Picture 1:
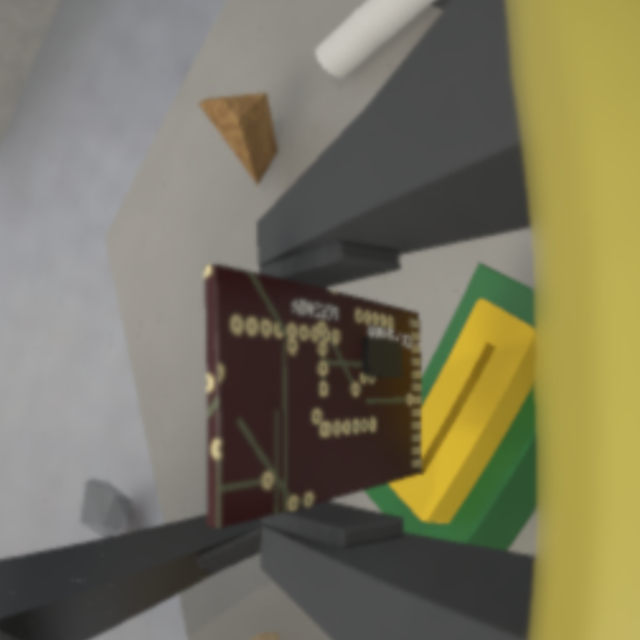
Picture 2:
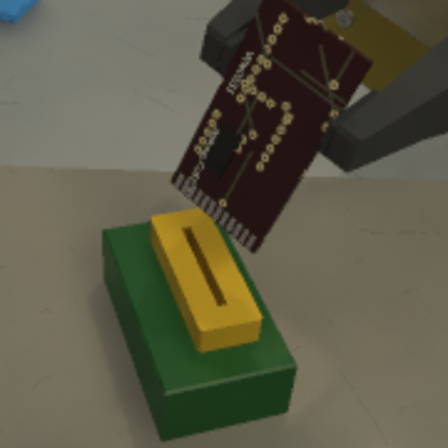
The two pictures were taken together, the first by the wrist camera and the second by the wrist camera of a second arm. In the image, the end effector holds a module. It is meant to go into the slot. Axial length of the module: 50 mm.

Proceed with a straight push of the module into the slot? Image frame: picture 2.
Not yet. Swing the module's back end 19.8° left and 7.0° closer to the camera, pivoting on its tip. Twist it 31.5° clockwise, as seen from its back end. Move the module 1 mm left and 2 mm closer to the camera. Then slide it straight in.
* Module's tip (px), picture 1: [417, 393]
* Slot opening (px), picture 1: [455, 410]
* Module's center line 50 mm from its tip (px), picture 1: [214, 396]
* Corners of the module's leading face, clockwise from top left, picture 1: [410, 313], [419, 312], [421, 474], [413, 473]
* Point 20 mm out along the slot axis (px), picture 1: [382, 386]
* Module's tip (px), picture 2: [212, 217]
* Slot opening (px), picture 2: [203, 264]
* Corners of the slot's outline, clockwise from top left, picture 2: [181, 228], [190, 226], [227, 304], [217, 306]
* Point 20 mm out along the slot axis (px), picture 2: [209, 198]
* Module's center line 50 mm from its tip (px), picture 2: [319, 25]
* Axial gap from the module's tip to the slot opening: 13 mm
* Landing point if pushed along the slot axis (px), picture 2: [207, 260]
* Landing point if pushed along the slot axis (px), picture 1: [464, 408]
